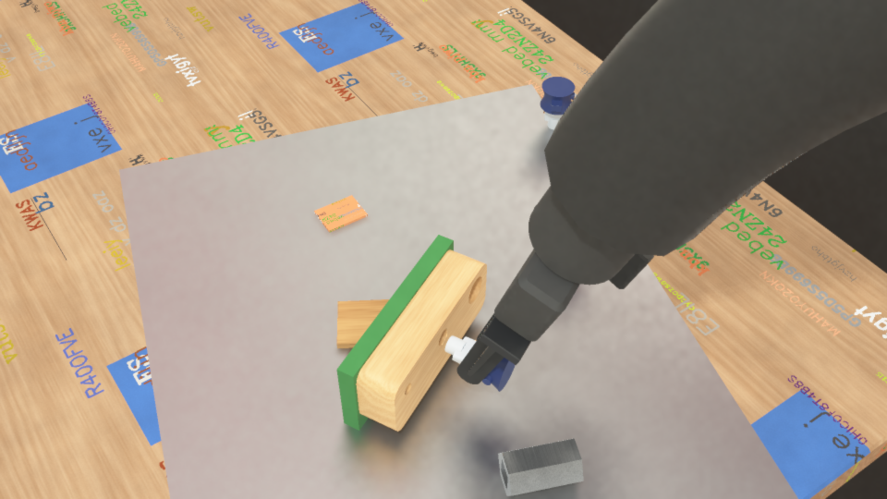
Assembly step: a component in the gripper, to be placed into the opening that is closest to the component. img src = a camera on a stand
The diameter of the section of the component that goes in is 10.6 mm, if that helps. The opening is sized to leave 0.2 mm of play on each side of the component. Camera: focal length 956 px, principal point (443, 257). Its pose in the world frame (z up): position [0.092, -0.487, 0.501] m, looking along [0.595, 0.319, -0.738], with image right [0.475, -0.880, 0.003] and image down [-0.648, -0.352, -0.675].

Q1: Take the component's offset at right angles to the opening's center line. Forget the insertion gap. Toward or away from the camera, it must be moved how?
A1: Away from the camera
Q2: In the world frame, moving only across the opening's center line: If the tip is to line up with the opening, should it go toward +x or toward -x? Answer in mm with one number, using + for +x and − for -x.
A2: 8.0
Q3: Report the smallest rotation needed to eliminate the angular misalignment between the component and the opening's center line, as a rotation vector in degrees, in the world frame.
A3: [-2, 0, 0]
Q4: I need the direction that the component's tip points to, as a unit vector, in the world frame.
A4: [0.00, 1.00, 0.04]
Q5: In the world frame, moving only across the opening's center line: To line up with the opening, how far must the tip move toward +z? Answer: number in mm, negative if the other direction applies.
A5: -8.4
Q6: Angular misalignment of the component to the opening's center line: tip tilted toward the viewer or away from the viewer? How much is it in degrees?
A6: 2 degrees toward
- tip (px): (448, 343)
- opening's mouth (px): (443, 337)
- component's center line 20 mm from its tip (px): (478, 357)
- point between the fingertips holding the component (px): (475, 363)
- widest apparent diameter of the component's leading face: 17 px
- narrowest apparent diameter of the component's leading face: 4 px
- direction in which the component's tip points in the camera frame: [-0.88, -0.38, 0.29]
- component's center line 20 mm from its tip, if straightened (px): (479, 356)
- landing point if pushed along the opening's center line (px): (436, 338)
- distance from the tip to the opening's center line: 11.7 mm
